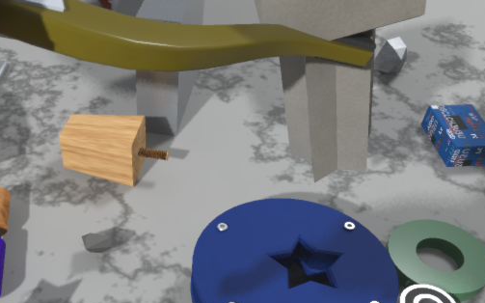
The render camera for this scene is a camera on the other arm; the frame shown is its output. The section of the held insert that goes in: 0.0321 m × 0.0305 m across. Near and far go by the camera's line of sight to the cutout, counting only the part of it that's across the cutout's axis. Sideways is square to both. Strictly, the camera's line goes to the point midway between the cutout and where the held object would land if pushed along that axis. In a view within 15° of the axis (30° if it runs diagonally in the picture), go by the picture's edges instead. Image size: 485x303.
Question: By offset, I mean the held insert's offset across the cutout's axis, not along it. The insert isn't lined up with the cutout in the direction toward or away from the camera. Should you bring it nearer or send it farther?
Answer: Nearer
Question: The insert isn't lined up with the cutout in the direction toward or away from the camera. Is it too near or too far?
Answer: Too far
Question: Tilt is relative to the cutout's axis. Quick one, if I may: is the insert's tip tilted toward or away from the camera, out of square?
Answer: Away
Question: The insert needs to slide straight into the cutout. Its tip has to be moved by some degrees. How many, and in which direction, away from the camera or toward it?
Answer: 13 degrees, toward the camera.
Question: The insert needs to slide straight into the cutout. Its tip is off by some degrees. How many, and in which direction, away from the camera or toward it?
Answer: 13 degrees, away from the camera.
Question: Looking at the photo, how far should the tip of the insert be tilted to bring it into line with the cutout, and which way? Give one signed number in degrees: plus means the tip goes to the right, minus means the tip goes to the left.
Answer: -12°
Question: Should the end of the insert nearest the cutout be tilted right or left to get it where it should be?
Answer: left
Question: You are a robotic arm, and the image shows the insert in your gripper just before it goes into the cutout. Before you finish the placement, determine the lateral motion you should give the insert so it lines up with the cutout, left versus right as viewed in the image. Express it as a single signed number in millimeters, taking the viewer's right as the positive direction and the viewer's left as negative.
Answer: +3.3 mm
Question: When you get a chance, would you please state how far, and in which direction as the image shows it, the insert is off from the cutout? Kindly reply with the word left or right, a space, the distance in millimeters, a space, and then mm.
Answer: left 3.3 mm
